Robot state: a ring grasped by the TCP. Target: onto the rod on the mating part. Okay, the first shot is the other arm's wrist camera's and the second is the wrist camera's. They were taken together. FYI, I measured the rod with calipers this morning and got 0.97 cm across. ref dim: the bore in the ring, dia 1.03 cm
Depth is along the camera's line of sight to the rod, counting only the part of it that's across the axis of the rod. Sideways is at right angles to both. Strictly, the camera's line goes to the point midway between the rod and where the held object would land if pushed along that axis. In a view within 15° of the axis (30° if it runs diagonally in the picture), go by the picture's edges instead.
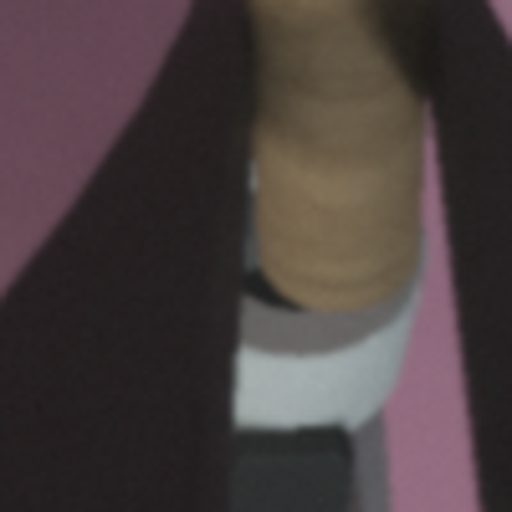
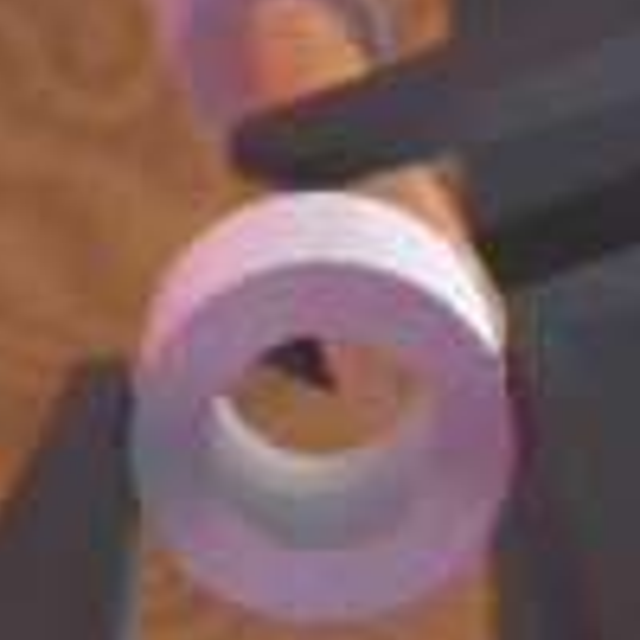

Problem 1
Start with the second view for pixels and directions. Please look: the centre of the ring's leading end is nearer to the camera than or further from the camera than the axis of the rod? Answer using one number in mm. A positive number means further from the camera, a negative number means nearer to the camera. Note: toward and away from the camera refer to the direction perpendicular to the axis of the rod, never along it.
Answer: -4.2
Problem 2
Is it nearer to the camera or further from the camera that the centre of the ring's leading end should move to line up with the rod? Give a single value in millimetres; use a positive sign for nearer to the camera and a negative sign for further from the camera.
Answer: -4.2
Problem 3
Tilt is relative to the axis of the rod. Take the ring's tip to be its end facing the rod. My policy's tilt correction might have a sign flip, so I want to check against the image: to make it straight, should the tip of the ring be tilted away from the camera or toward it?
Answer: The tip should be tilted toward the camera.
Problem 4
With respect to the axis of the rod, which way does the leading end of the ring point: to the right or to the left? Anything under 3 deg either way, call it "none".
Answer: Right
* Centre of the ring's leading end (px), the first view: (295, 239)
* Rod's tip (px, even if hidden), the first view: (339, 265)
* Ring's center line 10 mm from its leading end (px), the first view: (284, 315)
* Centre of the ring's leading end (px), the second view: (319, 359)
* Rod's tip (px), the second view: (422, 352)
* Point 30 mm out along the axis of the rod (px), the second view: (552, 631)
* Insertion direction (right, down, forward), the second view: [-0.19, -0.32, 0.93]
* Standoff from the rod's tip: 5.2 mm
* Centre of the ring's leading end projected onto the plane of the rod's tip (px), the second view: (305, 320)
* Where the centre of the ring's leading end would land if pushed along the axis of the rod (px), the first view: (294, 188)
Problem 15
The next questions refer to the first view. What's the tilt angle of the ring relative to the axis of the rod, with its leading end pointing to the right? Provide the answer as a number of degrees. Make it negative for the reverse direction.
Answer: 5
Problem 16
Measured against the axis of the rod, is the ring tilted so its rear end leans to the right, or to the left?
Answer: Left
